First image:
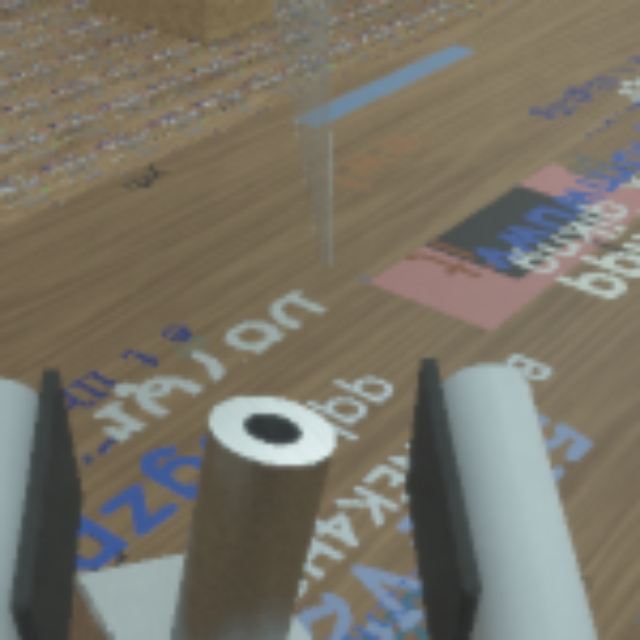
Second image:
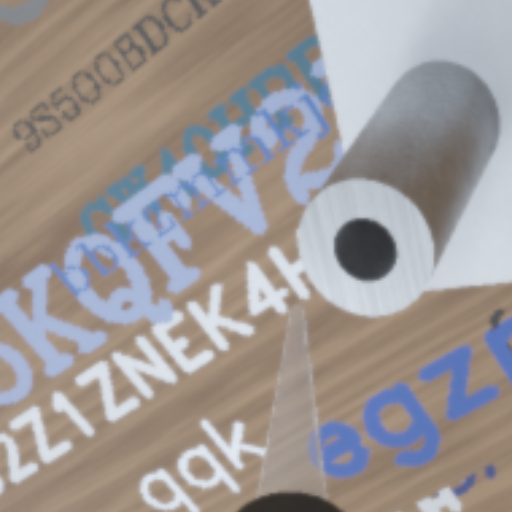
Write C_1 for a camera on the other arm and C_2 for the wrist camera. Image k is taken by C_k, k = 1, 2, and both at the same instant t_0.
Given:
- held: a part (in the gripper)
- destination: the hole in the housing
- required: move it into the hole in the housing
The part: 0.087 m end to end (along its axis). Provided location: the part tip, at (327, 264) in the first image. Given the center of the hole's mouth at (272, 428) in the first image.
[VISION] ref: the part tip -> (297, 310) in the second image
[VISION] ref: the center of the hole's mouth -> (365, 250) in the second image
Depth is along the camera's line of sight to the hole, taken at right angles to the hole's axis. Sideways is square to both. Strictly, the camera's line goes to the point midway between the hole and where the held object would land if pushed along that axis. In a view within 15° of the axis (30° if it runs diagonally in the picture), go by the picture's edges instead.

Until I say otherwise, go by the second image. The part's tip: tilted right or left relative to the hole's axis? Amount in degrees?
Left, 16°
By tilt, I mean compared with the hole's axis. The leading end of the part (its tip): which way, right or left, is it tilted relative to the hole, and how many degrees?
Left, 16°
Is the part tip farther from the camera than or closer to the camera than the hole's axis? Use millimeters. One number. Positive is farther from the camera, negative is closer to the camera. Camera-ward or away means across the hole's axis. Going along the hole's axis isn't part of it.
-7.3
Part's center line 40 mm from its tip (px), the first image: (303, 18)
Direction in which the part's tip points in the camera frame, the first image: [0.10, 0.83, 0.54]
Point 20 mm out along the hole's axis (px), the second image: (331, 305)
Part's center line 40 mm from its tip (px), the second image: (292, 479)
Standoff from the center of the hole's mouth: 37.7 mm
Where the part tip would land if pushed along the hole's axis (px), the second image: (366, 202)
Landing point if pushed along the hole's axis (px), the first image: (285, 453)
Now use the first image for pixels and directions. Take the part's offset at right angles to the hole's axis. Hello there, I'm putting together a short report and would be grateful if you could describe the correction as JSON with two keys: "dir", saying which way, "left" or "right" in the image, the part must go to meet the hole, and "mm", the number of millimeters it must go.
{"dir": "left", "mm": 3.2}
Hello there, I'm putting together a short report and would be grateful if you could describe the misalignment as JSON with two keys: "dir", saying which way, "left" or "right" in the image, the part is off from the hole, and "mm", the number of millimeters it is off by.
{"dir": "right", "mm": 3.2}
